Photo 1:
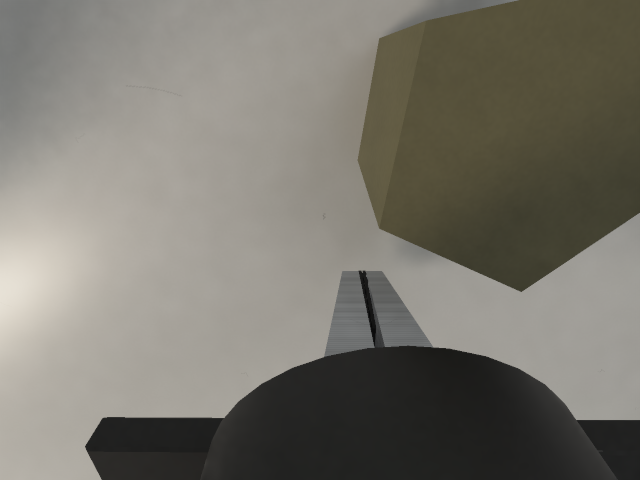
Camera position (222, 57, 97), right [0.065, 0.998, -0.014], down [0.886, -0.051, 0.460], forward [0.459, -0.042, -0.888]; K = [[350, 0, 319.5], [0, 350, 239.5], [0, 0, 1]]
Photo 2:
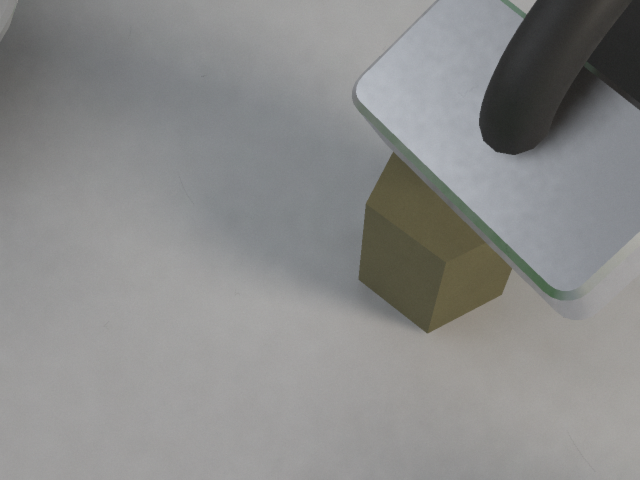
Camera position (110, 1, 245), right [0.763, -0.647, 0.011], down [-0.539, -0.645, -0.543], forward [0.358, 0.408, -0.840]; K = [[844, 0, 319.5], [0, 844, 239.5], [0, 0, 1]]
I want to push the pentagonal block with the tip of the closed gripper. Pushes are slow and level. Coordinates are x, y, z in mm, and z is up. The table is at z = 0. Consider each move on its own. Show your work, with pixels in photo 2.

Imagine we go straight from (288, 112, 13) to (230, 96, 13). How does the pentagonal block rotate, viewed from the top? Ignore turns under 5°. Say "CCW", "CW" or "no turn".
Center of mass: (439, 231)
Path: (489, 125) to (403, 240)
Looking along the push, its line passes 10 mm right of the center of mass.
Pushing on the right turns it counterclockwise.
Answer: CCW

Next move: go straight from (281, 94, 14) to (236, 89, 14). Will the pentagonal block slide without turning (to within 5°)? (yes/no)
Center of mass: (439, 231)
Path: (512, 164) to (431, 244)
Looking along the push, its line passes 1 mm right of the center of mass.
That leaves almost no lever to turn it.
Answer: yes

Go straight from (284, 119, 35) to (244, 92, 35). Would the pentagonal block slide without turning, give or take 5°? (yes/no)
Center of mass: (439, 231)
Path: (478, 76) to (451, 188)
Looking along the push, its line passes 1 mm left of the center of mass.
That leaves almost no lever to turn it.
Answer: yes
